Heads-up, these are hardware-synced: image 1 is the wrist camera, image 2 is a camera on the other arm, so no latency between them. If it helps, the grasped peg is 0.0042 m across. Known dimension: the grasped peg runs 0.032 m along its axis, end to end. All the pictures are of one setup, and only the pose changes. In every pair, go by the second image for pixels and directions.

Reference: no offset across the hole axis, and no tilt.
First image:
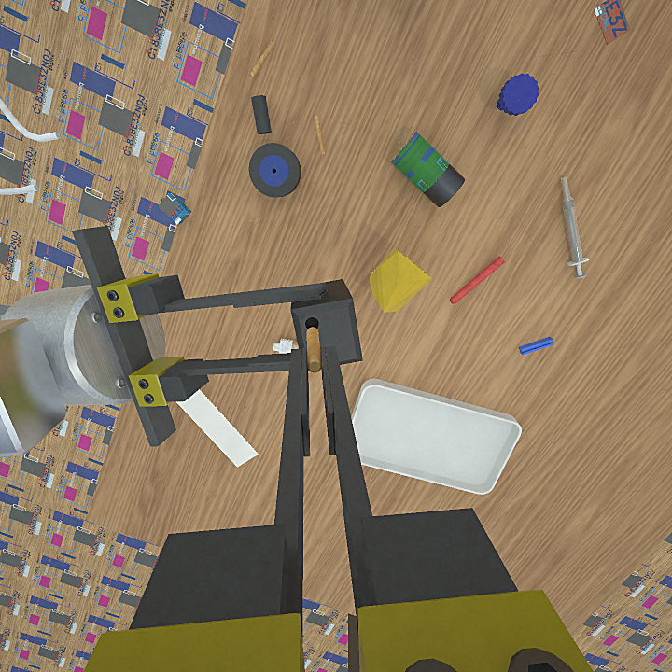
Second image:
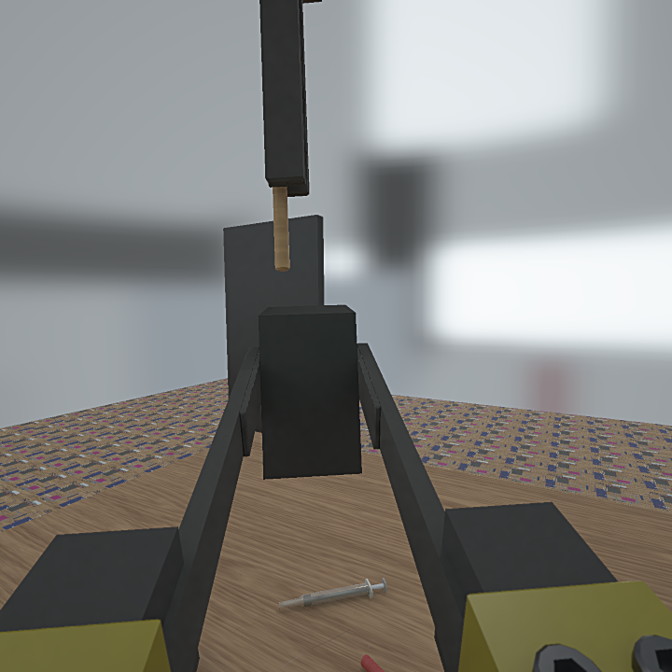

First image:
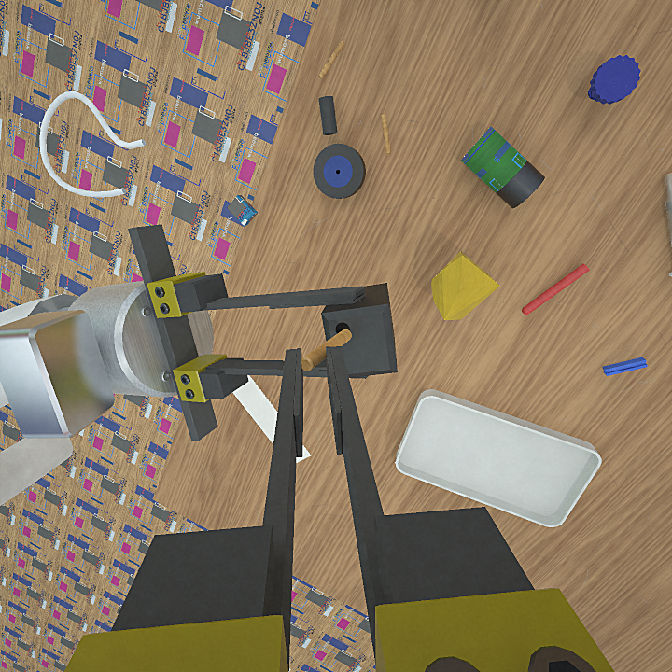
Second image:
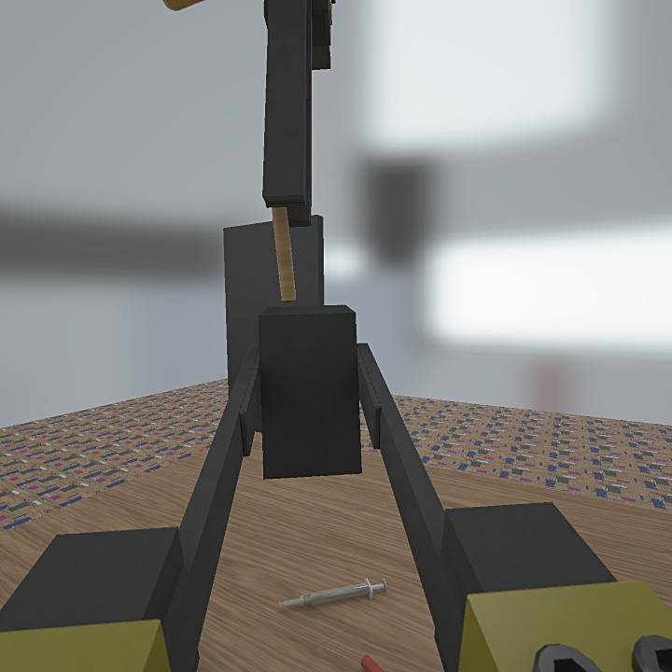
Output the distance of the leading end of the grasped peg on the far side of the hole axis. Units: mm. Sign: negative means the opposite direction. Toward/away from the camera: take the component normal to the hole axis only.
1.4

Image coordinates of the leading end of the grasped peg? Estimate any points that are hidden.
(289, 301)

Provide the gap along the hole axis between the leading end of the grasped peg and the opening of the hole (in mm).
2.1 mm

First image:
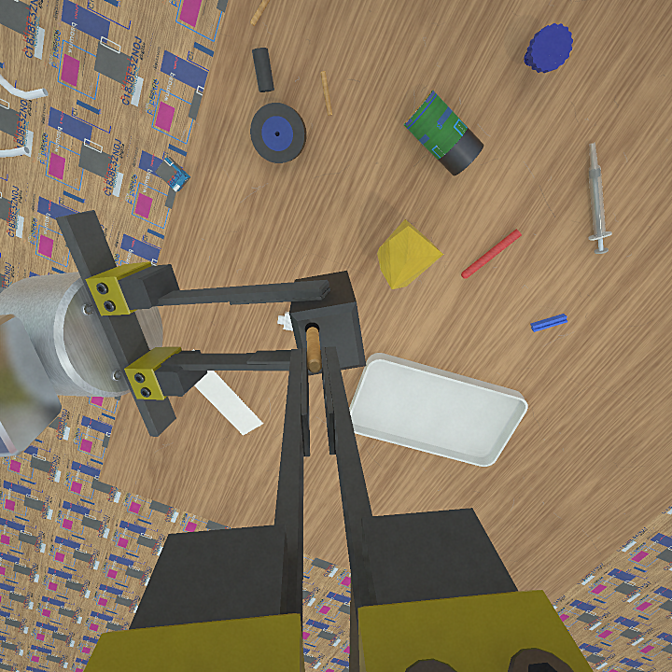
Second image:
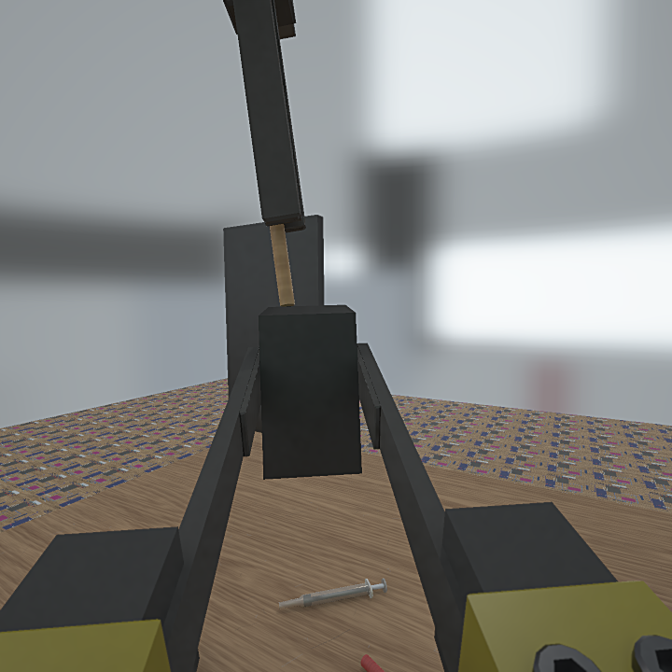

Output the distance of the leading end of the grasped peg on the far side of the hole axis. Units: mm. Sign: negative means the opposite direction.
-0.1

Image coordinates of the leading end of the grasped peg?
(287, 306)

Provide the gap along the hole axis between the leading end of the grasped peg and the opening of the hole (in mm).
0.3 mm
